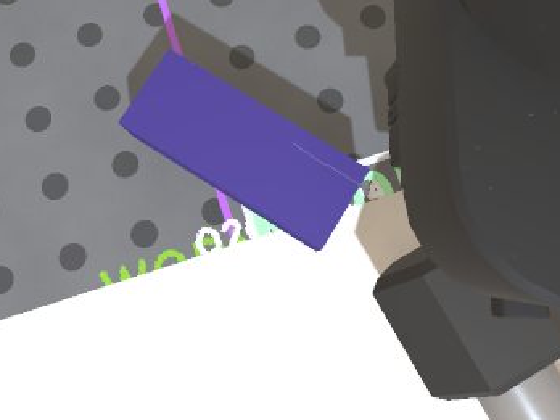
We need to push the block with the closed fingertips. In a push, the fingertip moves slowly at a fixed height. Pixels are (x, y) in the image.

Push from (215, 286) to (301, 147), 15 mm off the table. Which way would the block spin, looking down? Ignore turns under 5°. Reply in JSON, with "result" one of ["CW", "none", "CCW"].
{"result": "CCW"}
